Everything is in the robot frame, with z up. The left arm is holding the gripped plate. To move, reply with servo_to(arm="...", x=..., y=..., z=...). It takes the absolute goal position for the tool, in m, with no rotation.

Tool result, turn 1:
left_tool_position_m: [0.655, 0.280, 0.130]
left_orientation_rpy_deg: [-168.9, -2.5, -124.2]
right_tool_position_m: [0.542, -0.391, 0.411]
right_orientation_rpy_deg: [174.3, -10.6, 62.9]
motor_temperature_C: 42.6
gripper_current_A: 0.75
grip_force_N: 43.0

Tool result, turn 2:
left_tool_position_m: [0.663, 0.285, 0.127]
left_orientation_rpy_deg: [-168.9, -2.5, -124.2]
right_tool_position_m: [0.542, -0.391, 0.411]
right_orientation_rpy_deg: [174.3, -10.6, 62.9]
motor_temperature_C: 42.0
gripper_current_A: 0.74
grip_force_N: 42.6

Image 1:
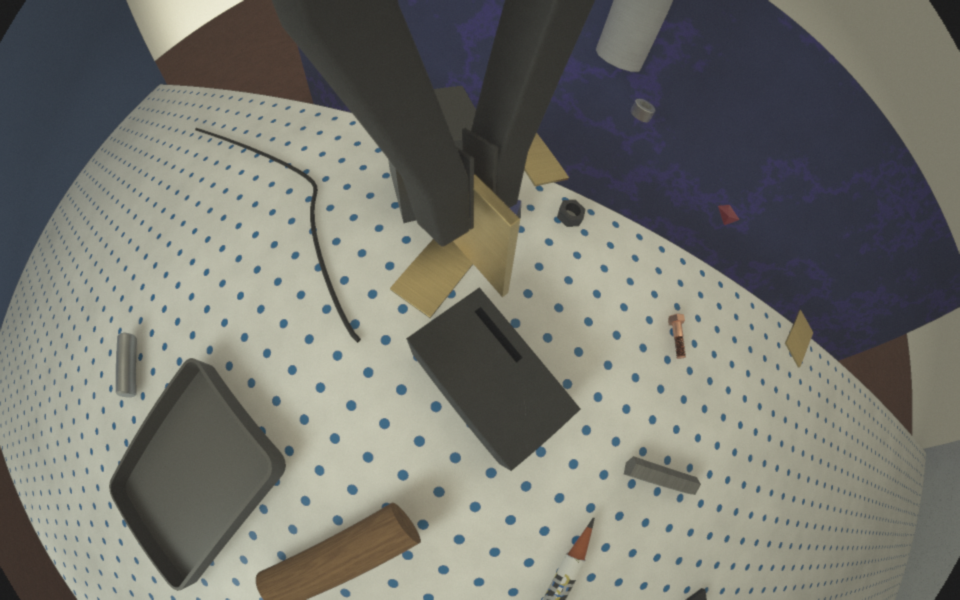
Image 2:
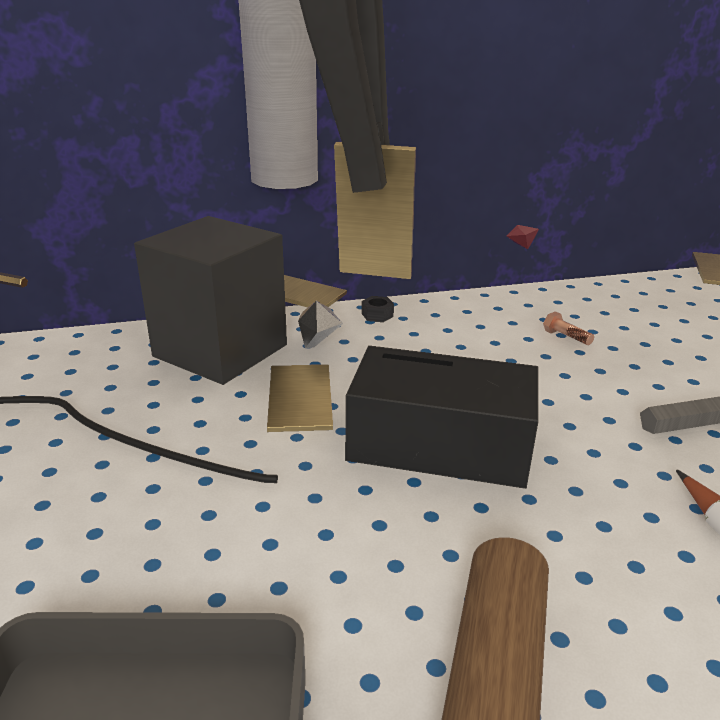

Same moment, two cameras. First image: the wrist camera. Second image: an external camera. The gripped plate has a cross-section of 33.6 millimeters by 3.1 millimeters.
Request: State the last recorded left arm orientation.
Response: [-168.9, -2.5, -124.2]

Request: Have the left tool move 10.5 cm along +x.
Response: servo_to(arm="left", x=0.768, y=0.285, z=0.127)
